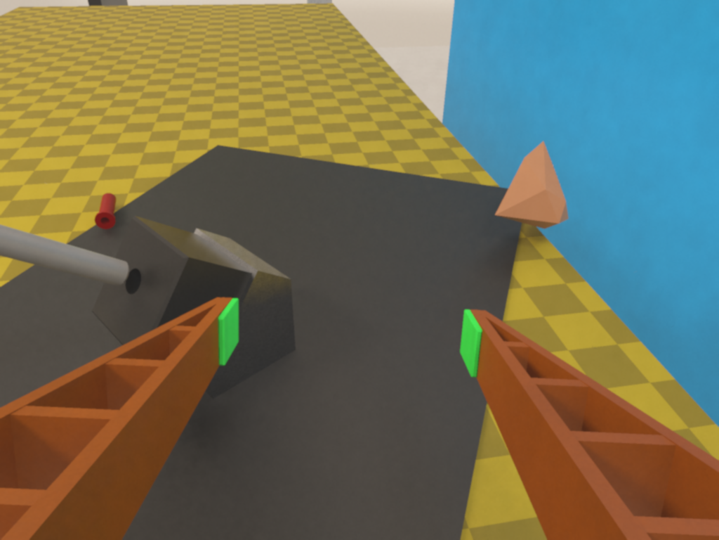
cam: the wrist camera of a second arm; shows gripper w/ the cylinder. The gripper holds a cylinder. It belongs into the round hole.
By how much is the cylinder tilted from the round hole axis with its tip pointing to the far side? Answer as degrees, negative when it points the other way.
-4

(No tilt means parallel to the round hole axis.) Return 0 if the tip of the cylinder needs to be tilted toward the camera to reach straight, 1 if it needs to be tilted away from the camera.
1

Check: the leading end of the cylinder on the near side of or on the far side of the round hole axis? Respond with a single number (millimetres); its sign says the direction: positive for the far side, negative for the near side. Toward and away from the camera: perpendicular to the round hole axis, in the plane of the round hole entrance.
-0.9
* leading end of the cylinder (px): (123, 274)
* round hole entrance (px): (133, 281)
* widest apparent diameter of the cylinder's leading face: 20 px
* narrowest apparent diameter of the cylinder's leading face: 10 px
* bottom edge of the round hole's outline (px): (130, 294)
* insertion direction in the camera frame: [0.57, 0.19, 0.80]
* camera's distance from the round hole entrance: 23.3 cm
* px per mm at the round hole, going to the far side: 1.4
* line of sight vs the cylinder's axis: 63°

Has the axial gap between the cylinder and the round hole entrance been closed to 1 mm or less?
no
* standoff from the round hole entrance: 5.2 mm
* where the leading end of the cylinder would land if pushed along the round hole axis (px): (135, 276)
